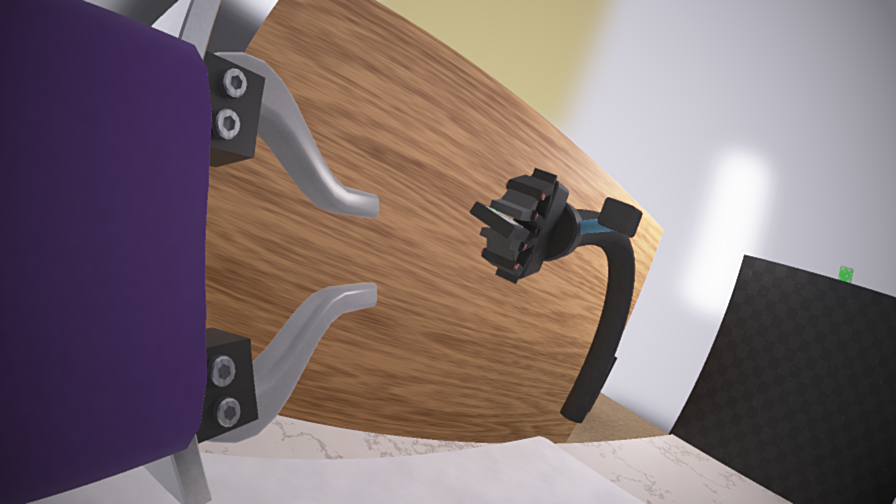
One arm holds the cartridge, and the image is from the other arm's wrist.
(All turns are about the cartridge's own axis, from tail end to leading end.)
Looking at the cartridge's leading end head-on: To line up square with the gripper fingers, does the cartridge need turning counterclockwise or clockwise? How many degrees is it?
12 deg counterclockwise
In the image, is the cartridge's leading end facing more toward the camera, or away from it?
Toward
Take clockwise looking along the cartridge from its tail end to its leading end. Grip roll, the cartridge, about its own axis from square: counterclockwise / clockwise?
Counterclockwise
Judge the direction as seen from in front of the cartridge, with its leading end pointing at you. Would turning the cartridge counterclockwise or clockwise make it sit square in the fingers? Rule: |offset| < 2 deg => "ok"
Counterclockwise
